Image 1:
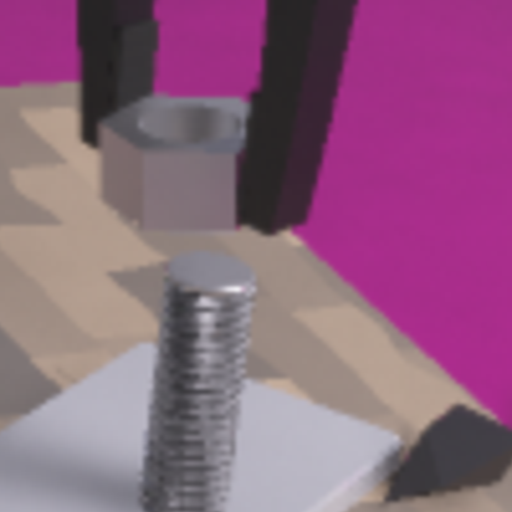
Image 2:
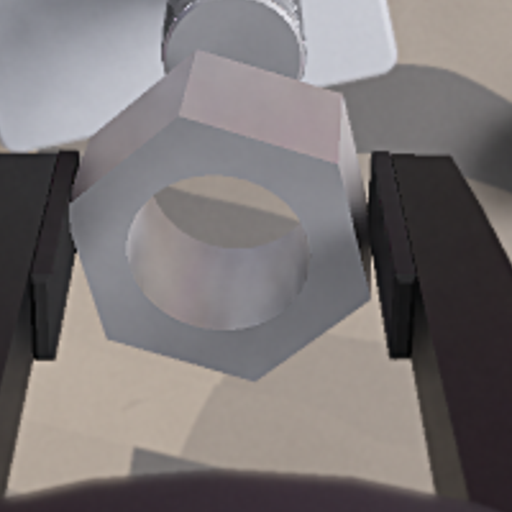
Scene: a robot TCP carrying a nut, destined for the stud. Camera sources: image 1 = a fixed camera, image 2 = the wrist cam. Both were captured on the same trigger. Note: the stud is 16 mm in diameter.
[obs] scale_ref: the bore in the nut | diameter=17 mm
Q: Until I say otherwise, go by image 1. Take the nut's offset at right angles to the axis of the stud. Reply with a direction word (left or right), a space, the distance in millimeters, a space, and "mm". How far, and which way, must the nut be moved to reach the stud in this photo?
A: right 4.6 mm

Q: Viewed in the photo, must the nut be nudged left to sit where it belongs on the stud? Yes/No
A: No

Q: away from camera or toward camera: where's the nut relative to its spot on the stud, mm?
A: toward camera, 5.1 mm

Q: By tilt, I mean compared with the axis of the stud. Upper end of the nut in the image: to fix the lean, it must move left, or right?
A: right

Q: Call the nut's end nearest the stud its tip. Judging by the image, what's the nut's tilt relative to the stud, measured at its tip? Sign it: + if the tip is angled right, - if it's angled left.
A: 6°
